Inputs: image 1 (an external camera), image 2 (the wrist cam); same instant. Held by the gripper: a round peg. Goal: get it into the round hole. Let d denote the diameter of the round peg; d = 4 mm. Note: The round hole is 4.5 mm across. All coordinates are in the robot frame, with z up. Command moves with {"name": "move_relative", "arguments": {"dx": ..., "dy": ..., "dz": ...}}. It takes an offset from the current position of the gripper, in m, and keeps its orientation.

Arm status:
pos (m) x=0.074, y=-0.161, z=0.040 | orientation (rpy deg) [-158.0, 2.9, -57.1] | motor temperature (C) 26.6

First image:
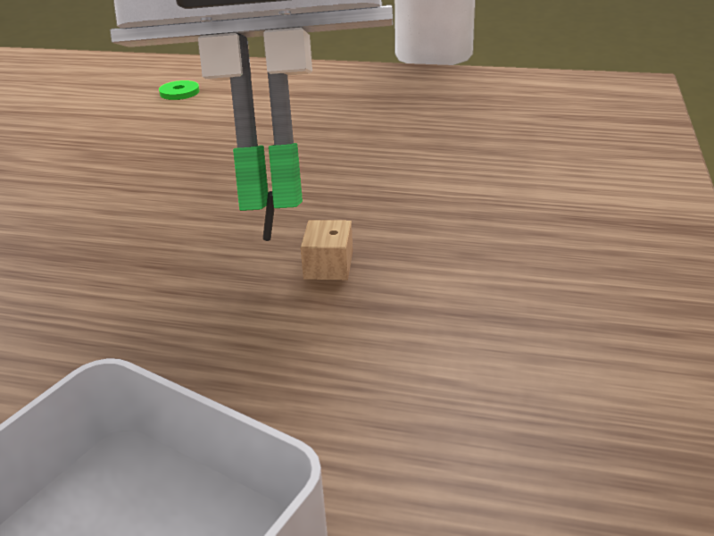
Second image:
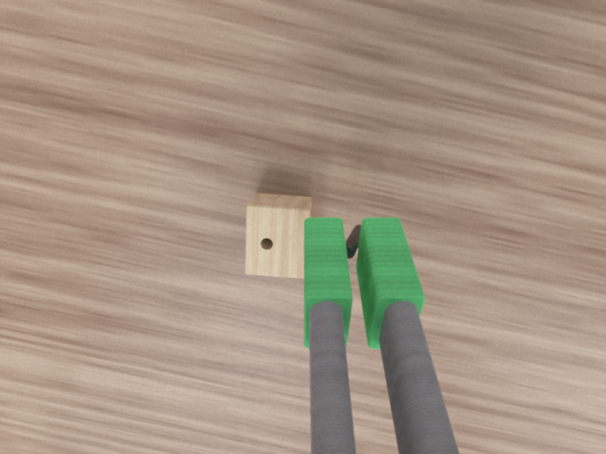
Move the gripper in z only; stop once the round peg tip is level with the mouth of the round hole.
{"name": "move_relative", "arguments": {"dx": 0.000, "dy": 0.000, "dz": 0.000}}
